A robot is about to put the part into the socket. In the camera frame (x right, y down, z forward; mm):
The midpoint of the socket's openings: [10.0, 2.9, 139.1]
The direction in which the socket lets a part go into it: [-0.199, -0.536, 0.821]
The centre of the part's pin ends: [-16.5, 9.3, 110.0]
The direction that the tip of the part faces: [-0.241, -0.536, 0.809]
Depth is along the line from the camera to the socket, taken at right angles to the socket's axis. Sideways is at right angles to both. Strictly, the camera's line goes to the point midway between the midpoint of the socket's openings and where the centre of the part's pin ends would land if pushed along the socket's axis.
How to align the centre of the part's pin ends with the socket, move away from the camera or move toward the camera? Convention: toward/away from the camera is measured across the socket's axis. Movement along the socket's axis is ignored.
Away
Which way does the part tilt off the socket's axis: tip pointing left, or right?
Left
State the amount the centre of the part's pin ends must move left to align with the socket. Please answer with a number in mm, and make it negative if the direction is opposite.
-28
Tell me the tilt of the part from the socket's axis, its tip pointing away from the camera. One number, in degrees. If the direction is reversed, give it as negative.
-1
